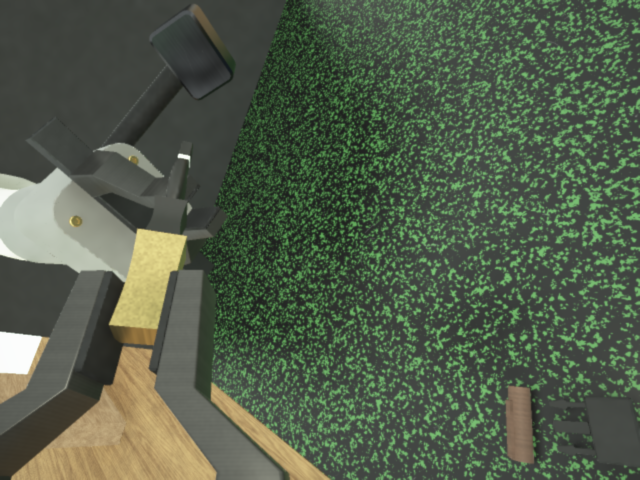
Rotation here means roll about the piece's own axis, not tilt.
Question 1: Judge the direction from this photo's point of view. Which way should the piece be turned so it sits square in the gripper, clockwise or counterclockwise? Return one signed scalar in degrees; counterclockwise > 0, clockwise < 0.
17
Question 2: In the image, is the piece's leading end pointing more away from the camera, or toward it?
Away
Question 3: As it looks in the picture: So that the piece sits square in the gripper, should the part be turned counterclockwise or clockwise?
Counterclockwise
